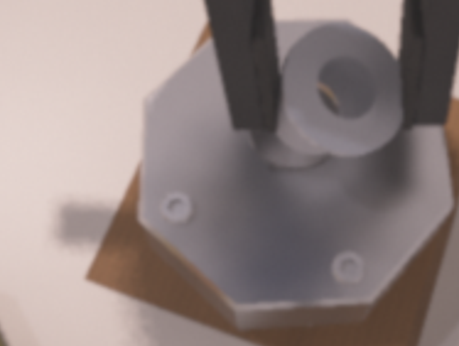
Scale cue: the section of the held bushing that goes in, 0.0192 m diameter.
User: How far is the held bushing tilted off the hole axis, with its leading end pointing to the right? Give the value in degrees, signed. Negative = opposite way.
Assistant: -20
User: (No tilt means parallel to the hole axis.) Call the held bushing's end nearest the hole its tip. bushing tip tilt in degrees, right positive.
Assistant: -20
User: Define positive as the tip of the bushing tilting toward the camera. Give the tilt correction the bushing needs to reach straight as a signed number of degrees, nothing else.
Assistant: 7
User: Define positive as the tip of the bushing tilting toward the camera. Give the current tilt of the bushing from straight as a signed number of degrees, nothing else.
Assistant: -7
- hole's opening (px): (295, 121)
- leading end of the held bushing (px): (311, 109)
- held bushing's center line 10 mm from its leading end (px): (330, 97)
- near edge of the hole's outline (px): (291, 165)
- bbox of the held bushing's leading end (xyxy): [267, 65, 353, 154]
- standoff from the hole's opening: 7.2 mm
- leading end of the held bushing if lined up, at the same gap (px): (296, 108)
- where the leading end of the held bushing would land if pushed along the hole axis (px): (309, 122)
